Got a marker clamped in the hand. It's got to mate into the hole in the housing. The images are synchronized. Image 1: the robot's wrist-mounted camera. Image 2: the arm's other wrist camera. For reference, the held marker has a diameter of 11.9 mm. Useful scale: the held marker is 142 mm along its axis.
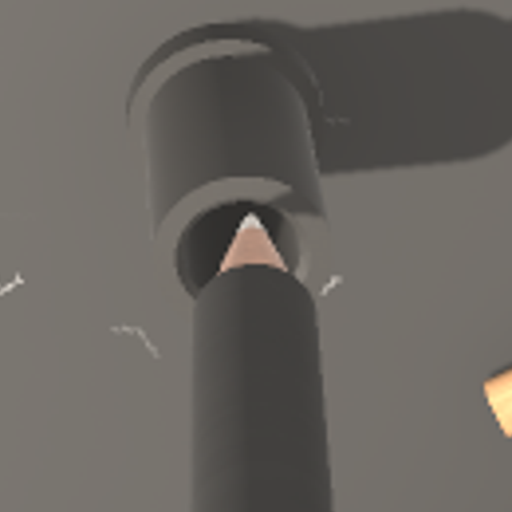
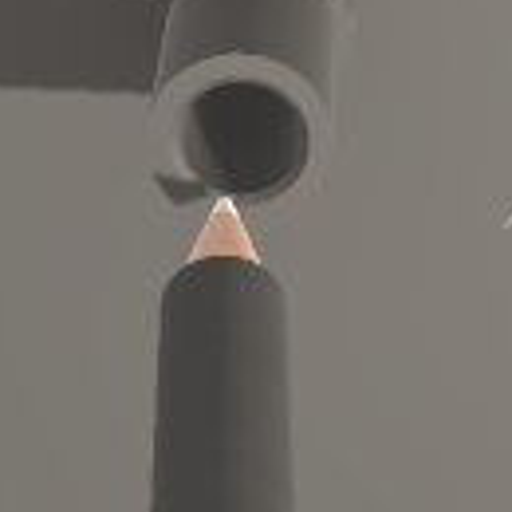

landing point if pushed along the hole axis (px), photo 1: (249, 209)
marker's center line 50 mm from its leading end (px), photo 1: (260, 468)
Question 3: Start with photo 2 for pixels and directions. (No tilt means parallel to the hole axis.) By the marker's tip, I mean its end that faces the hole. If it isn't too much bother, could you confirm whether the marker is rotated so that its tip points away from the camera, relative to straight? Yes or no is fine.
No
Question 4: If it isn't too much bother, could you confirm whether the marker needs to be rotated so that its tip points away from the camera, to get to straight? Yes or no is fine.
Yes
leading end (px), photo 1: (251, 219)
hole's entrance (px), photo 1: (242, 257)
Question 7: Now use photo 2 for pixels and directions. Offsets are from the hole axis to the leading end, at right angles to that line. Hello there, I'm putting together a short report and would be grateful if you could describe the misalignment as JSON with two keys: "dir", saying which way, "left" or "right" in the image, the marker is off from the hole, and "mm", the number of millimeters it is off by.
{"dir": "left", "mm": 0.9}
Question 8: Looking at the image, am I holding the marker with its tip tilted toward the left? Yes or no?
Yes
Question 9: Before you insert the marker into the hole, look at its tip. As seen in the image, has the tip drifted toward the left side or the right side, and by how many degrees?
The left side, 3 degrees
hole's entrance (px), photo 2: (239, 142)
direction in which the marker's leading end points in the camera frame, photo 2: [0.00, -0.49, 0.87]
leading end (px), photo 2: (224, 201)
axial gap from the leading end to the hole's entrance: 2.3 mm
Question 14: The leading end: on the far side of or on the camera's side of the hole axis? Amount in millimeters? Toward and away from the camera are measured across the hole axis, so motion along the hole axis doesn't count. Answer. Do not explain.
far side, 5.7 mm
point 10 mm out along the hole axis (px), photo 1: (249, 304)
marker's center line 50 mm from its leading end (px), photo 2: (223, 474)
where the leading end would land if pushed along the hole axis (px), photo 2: (225, 191)
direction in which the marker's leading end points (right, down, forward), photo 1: [-0.01, -0.42, 0.91]
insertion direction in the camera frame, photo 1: [-0.06, -0.46, 0.89]
